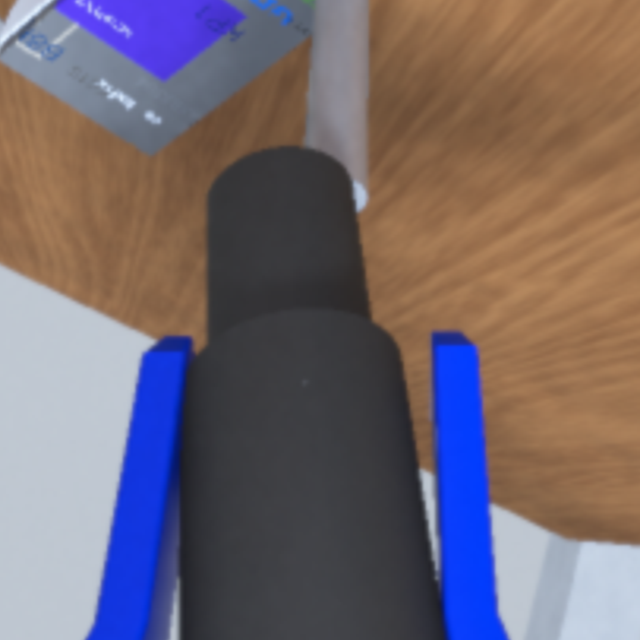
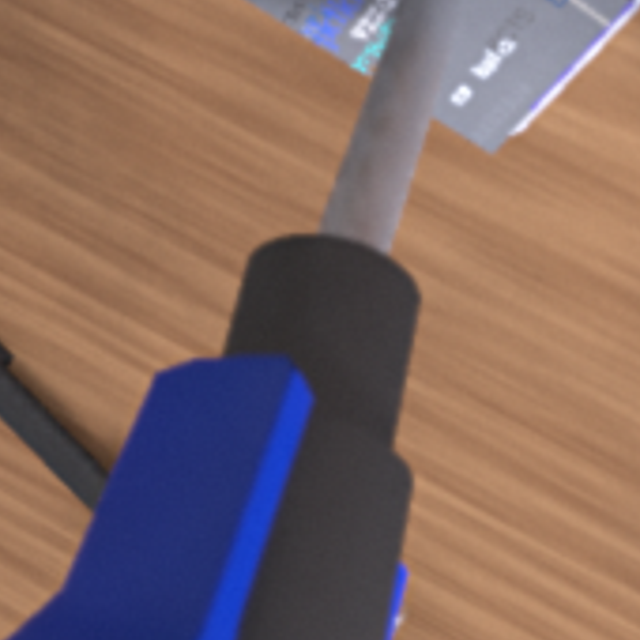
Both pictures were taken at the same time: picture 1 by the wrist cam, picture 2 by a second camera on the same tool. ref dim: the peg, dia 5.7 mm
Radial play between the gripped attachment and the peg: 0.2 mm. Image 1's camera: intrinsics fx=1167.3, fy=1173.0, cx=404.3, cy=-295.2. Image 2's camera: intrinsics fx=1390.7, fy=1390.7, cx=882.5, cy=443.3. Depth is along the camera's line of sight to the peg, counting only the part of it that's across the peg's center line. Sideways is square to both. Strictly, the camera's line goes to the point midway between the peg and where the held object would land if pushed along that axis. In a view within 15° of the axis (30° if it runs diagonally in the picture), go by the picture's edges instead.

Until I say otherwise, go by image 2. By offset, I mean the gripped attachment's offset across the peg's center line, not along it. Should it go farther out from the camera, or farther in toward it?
Farther out from the camera, 4.9 mm.

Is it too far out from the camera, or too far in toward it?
Too far in toward the camera, 4.9 mm.

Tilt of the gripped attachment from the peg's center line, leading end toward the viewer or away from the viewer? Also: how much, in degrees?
Toward, 7 deg

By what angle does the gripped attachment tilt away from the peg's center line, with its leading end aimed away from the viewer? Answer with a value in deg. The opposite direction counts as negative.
-7

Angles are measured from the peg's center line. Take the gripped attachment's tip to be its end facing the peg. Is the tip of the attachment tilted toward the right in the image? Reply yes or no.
no

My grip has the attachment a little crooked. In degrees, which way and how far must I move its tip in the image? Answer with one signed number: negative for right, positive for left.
-4°
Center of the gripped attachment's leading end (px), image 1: (280, 195)
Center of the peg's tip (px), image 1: (333, 198)
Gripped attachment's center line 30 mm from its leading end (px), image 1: (309, 602)
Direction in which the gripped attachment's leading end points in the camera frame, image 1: [-0.15, -0.47, 0.87]
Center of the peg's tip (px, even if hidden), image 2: (330, 310)
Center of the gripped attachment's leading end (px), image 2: (335, 283)
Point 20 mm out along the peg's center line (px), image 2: (260, 519)
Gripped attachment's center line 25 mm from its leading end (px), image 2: (265, 588)
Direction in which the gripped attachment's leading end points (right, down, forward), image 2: [-0.02, -0.86, 0.52]
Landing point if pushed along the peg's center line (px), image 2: (340, 269)
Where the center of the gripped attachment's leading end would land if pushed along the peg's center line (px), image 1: (281, 180)

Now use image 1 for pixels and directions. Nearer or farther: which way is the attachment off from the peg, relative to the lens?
Nearer

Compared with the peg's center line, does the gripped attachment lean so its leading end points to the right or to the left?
Left

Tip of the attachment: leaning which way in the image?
Left
